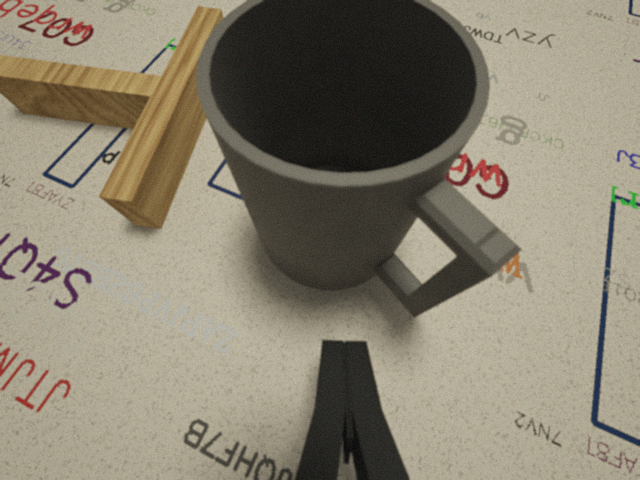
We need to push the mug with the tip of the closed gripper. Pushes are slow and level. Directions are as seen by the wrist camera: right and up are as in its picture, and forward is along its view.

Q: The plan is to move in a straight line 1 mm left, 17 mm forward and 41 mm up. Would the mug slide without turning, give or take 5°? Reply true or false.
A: true

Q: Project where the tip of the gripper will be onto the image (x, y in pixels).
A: [338, 249]

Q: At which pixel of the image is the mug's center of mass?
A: [341, 188]

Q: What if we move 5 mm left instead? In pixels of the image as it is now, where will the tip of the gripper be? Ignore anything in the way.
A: [330, 354]
